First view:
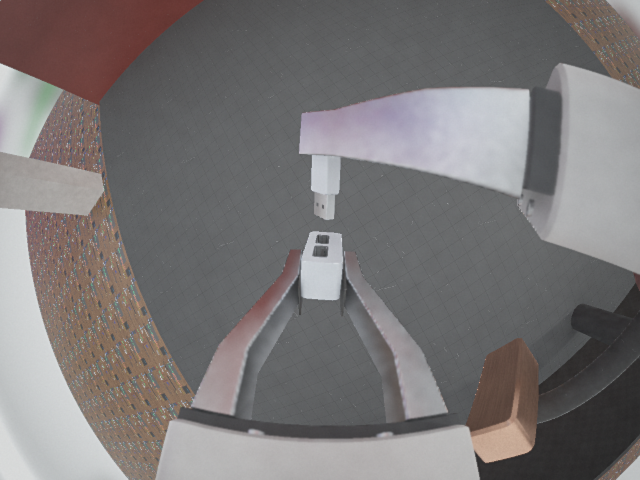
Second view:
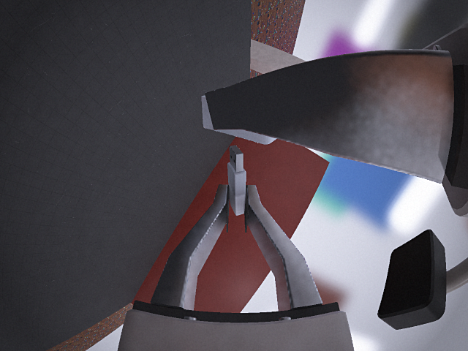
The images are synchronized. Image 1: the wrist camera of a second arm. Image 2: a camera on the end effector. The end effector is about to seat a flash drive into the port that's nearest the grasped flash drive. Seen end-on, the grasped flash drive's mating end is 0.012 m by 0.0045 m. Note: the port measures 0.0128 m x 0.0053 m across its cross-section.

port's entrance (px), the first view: [322, 239]
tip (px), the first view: [323, 216]
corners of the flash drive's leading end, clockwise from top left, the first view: [313, 214], [321, 213], [334, 219], [326, 220]
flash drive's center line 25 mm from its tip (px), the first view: [325, 164]
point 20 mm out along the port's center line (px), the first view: [324, 201]
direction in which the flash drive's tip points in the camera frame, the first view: [-0.04, 0.93, 0.36]
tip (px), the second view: [235, 149]
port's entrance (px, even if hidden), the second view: [229, 126]
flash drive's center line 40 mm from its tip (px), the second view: [237, 200]
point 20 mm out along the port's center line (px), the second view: [229, 157]
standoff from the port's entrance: 13 mm
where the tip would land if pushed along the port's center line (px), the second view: [236, 128]
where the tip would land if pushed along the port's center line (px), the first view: [322, 242]

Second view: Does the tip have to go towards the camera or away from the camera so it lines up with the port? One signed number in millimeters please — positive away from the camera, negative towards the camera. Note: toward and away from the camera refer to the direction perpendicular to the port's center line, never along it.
3

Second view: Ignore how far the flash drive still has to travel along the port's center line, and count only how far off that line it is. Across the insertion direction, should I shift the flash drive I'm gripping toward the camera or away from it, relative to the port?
I should shift it away from the camera.

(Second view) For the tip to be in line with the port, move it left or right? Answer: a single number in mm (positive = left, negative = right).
4

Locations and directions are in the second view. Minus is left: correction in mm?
-4 mm

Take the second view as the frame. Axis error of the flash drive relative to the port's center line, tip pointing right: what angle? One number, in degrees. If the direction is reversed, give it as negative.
-1.4

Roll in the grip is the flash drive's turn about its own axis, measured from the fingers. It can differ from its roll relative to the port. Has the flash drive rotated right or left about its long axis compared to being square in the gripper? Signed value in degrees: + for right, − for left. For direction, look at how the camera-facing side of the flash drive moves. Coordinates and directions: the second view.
20.5

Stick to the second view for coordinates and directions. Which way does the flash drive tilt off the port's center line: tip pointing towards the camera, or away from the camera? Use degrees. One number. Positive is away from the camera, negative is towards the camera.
-0.3

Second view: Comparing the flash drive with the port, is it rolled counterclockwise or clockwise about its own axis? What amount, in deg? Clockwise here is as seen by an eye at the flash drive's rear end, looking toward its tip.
counterclockwise, 33.6°
